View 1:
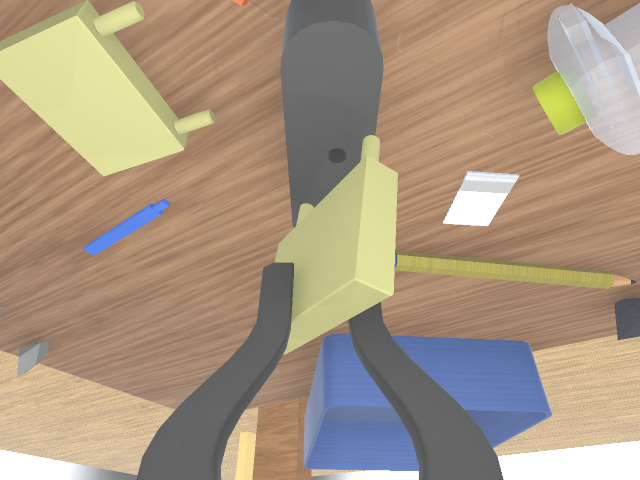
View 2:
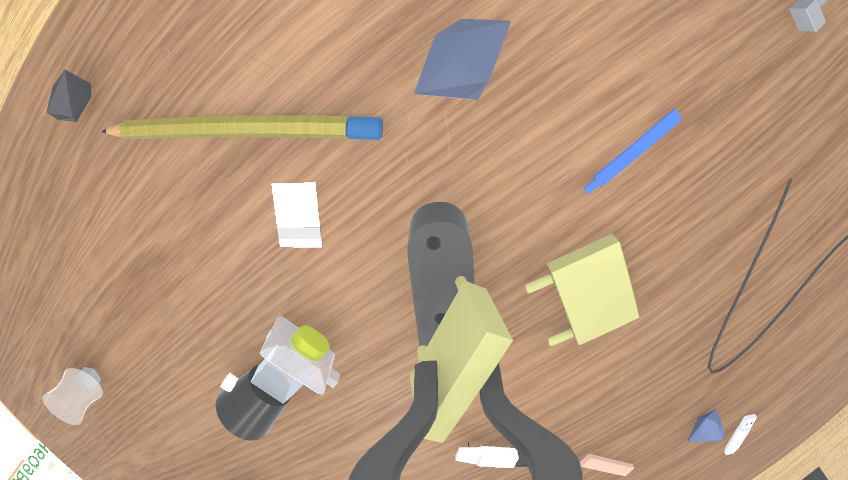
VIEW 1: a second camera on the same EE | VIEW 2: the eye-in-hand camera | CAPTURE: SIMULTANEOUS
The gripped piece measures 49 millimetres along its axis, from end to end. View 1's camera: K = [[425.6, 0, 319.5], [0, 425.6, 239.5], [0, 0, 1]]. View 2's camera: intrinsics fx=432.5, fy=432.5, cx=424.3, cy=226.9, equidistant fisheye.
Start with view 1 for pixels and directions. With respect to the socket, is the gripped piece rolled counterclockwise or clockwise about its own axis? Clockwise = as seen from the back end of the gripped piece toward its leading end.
clockwise
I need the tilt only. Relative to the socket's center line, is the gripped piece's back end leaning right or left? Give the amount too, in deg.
left, 8 degrees
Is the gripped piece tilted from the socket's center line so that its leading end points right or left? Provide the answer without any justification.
right
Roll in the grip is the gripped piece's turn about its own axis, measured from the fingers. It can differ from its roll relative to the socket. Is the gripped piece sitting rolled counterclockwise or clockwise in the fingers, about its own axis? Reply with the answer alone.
clockwise
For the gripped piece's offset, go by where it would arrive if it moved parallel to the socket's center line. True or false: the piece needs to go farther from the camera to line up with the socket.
True
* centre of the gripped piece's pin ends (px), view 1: (336,176)
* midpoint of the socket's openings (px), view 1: (335,196)
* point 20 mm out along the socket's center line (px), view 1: (336,244)
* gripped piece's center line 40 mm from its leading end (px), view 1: (318,291)
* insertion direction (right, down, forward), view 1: [0.00, -0.79, 0.61]
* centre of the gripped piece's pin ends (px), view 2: (440,316)
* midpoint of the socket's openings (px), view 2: (437,282)
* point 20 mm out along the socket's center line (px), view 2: (438,309)
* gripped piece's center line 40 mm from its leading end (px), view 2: (458,376)
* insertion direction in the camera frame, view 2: [0.01, -0.38, 0.93]
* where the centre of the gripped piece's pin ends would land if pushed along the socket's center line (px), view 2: (440,310)
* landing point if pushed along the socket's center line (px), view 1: (335,166)
